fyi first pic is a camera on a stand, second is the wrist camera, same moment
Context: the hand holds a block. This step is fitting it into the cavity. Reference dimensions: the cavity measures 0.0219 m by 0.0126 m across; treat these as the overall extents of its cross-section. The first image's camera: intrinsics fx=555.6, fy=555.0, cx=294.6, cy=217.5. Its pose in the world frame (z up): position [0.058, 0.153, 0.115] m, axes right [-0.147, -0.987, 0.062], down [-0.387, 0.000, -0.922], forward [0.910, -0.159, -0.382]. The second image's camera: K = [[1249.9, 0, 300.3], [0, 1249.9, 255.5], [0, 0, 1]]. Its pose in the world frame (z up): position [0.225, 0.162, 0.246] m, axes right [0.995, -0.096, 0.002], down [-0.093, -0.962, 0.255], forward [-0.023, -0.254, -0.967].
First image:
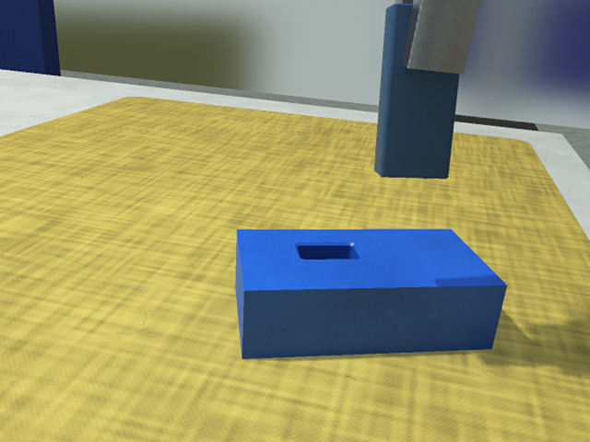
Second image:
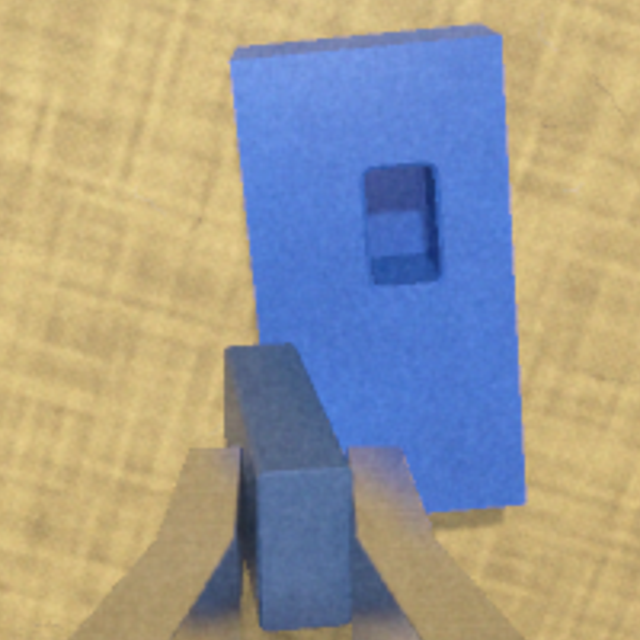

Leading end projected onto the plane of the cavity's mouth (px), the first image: (393, 285)
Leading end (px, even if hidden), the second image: (260, 407)
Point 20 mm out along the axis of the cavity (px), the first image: (333, 200)
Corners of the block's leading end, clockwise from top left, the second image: (225, 347), (293, 344), (294, 464), (227, 468)
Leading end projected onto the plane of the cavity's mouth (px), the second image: (266, 329)
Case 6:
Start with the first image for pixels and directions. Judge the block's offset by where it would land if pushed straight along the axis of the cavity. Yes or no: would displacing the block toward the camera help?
No
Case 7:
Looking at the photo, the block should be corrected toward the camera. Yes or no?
No
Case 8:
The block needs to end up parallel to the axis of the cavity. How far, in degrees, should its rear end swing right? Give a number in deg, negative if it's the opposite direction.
3
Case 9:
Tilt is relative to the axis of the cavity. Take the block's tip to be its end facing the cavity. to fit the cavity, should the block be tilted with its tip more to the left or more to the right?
left
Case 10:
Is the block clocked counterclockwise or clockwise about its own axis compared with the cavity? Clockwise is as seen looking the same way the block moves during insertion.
Clockwise
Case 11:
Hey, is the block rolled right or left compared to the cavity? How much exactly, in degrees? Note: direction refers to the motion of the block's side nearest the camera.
Left, 5 deg
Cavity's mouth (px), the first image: (328, 250)
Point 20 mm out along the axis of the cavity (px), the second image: (413, 256)
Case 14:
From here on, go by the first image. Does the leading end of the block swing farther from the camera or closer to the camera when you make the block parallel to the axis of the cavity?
Farther
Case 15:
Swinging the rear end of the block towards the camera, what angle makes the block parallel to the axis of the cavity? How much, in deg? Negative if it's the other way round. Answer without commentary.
8
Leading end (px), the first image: (410, 175)
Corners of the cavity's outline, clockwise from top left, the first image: (296, 243), (352, 243), (361, 257), (301, 258)
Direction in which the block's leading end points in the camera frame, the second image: [-0.14, -0.24, 0.96]
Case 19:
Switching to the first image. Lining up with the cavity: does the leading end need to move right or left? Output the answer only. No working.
Left
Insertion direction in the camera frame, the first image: [-0.06, 0.92, 0.38]
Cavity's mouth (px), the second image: (403, 228)
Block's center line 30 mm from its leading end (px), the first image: (419, 73)
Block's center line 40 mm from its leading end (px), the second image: (296, 521)
